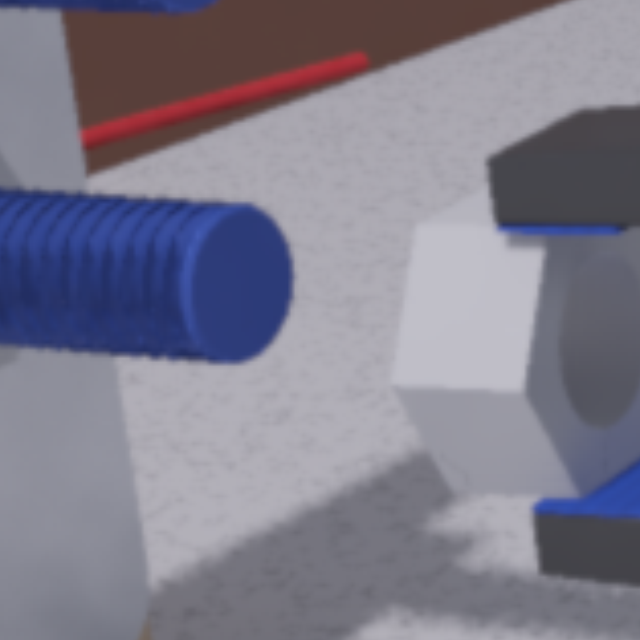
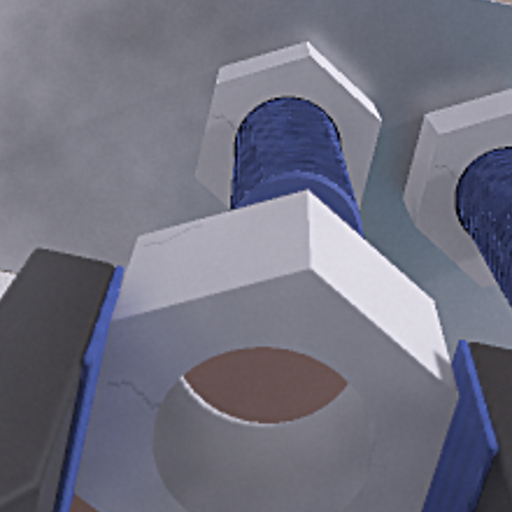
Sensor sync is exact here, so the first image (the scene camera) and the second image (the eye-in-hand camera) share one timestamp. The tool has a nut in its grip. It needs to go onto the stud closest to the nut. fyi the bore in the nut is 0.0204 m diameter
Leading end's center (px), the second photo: x=267, y=342
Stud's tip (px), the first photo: x=243, y=284
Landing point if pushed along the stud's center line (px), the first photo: x=250, y=316
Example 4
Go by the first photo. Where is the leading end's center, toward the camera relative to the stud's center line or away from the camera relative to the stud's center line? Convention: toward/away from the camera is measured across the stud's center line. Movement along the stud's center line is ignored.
Away
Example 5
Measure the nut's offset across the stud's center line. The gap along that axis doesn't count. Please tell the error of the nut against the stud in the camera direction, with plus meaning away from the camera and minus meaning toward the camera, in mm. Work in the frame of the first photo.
+1.8 mm
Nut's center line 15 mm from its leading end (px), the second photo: x=263, y=431
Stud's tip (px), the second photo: x=295, y=239
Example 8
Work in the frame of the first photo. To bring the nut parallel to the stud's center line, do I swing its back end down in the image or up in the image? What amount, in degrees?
Down, 2 deg
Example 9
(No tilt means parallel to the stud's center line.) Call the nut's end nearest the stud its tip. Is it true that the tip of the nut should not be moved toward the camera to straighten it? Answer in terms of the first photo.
Yes
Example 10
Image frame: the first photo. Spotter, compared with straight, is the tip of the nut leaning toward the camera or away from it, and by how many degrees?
Toward the camera, 6°
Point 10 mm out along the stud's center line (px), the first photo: x=310, y=289
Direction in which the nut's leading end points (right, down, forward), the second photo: [0.01, -0.27, 0.96]
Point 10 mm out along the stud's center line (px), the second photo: x=298, y=266
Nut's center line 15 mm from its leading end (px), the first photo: x=589, y=339
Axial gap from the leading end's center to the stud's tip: 33.0 mm
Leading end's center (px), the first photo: x=474, y=334
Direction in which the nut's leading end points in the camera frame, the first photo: [-0.94, -0.02, 0.34]
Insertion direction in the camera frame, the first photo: [-0.90, -0.05, 0.43]
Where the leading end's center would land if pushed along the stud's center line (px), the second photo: x=266, y=235
